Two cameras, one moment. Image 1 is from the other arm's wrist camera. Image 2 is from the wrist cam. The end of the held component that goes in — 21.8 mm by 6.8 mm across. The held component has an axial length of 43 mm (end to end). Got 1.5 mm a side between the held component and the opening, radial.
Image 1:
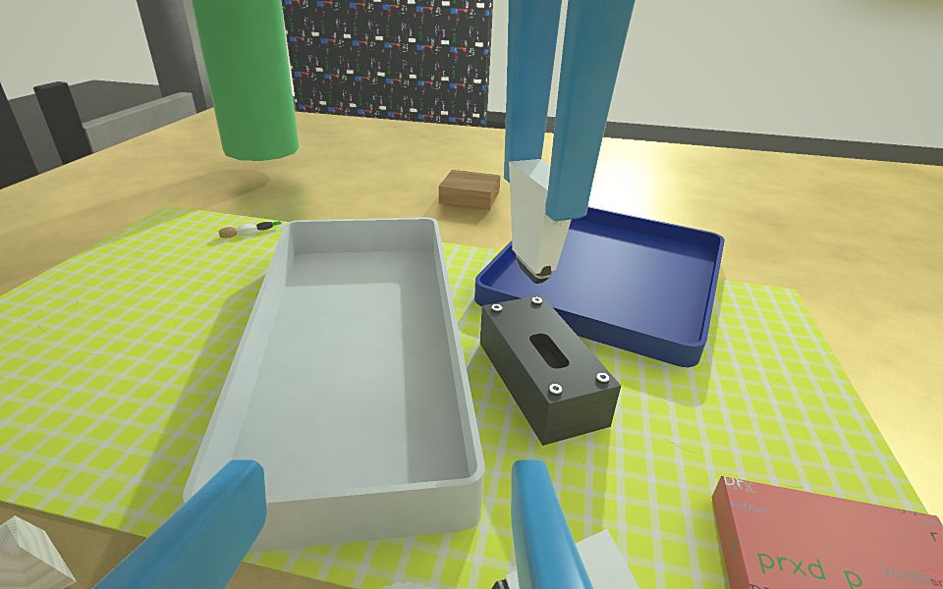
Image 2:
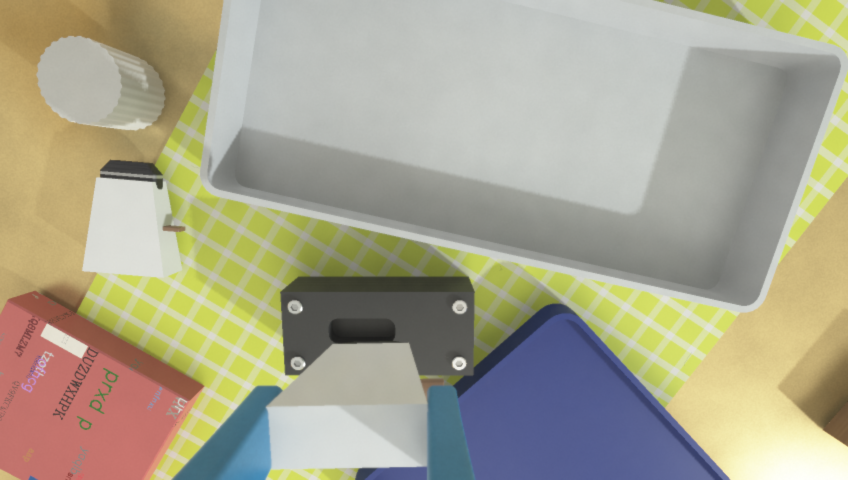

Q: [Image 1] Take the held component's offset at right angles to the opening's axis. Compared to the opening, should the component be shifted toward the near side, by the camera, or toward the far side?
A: Toward the near side, 3.5 mm.

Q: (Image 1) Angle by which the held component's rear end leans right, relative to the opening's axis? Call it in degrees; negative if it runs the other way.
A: 0

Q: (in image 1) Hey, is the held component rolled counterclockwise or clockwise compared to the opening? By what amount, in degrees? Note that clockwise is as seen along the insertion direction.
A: 1° counterclockwise
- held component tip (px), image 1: (531, 274)
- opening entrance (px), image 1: (548, 350)
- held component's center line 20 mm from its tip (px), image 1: (536, 230)
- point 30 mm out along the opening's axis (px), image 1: (557, 292)
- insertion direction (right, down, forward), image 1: [-0.04, 0.84, 0.53]
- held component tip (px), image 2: (374, 348)
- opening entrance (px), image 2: (362, 331)
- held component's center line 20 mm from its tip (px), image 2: (364, 381)
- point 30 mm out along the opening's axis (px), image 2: (347, 366)
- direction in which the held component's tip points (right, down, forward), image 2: [0.00, -0.17, 0.99]
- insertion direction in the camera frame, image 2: [0.00, -0.17, 0.99]
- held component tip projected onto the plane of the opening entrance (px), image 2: (385, 310)
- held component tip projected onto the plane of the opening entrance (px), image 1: (524, 341)
